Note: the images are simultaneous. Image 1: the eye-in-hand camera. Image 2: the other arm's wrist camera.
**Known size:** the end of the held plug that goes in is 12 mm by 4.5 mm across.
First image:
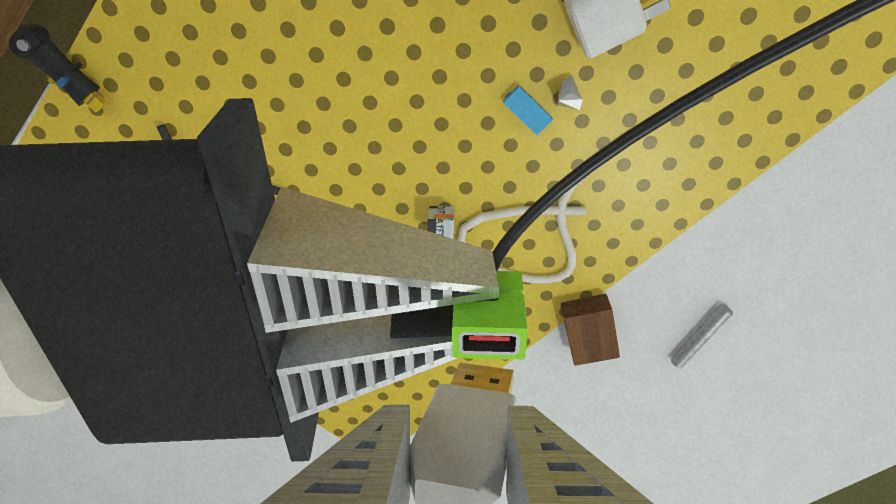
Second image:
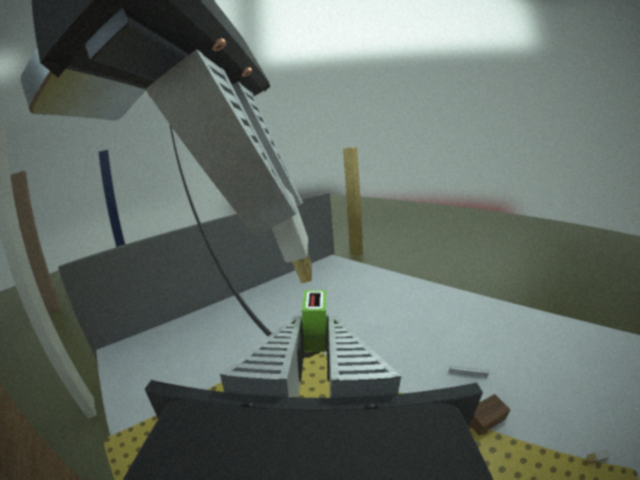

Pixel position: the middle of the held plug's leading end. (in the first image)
(485, 374)

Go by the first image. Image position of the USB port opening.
(489, 343)

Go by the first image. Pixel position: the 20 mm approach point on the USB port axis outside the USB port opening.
(490, 410)

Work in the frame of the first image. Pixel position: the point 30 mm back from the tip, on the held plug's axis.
(456, 466)

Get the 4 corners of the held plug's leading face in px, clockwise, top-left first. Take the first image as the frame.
(459, 361), (514, 369), (512, 387), (458, 379)

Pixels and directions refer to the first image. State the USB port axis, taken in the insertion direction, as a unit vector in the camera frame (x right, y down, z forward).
[0.05, -0.56, 0.82]

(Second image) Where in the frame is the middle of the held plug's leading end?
(306, 274)

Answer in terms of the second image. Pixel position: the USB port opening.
(314, 299)

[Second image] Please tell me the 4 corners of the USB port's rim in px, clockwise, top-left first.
(309, 292), (320, 292), (320, 307), (307, 307)

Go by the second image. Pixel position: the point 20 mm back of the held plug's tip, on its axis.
(290, 232)

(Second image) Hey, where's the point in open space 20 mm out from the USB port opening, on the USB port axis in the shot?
(313, 257)

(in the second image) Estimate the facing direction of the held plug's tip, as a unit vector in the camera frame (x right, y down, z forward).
[0.28, 0.84, 0.46]

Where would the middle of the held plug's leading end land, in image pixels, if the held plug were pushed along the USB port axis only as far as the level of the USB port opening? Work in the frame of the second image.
(307, 300)

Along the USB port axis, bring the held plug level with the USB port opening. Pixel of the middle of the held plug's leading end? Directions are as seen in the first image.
(485, 334)

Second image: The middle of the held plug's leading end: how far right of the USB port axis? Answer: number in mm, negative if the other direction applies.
-3.0

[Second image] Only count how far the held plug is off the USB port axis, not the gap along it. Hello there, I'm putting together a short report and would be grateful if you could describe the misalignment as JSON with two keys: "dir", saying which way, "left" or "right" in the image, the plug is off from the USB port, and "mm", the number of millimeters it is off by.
{"dir": "left", "mm": 3.0}

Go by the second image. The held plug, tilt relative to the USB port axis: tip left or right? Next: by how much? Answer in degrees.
right, 16 degrees

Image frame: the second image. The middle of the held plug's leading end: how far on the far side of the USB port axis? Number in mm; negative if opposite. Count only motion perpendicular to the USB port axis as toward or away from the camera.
-0.7

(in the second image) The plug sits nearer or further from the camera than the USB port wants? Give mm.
Nearer, 0.7 mm.

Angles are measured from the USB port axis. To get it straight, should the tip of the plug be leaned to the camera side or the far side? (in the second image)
Lean it 10° to the camera side.

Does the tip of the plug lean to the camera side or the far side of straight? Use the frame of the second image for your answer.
It leans to the far side, by 10°.

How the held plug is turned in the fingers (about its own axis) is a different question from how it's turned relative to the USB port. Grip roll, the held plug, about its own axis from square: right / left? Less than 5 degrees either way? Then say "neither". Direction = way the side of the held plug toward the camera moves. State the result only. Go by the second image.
neither
